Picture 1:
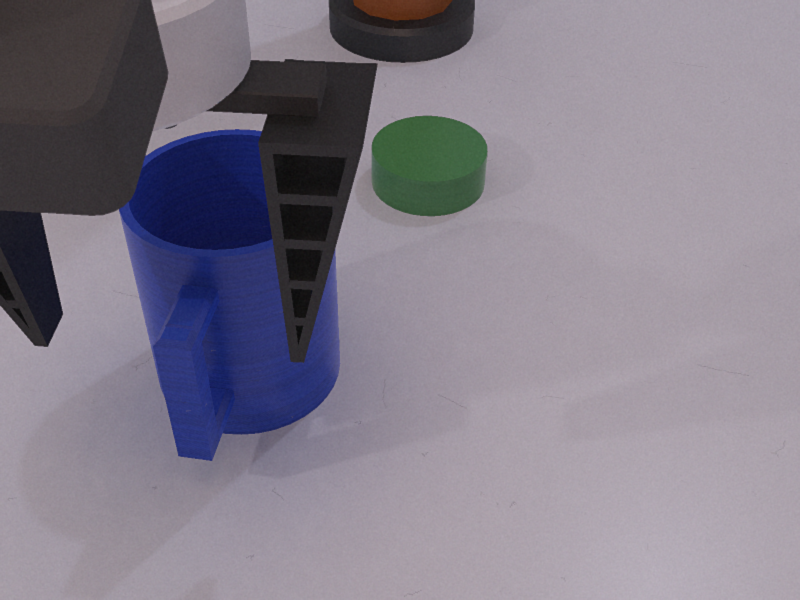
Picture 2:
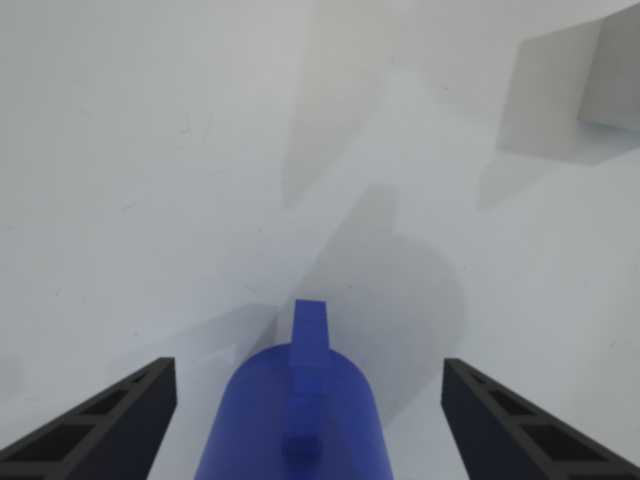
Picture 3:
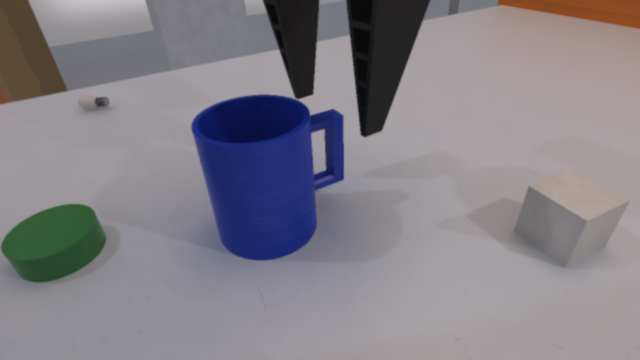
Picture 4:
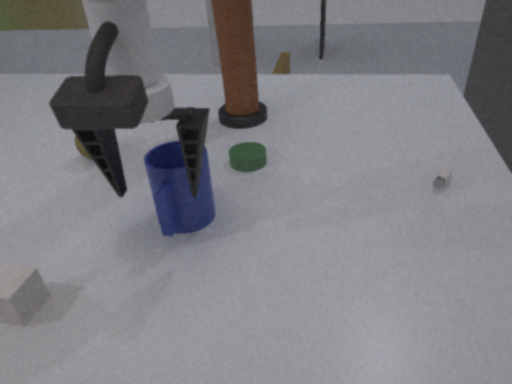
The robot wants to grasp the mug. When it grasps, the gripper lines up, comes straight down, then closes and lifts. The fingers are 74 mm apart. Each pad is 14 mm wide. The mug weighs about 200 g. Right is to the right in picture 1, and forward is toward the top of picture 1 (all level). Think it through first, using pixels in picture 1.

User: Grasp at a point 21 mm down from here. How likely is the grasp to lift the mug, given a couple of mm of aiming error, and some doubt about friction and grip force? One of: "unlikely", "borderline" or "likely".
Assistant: Open fingertips: [70, 376] and [298, 390]
Their height above the table: 54 mm
Way in: clear.
The fingers overlap it by 22 mm from their tips.
Width at the pads: 12 mm
Once gripped, the pads press on it head-on.
Weight: about 200 g
Center of mass: [236, 306], 53 mm horizontally from the middle of where it's gripped
The pads can hold that.
Answer: likely
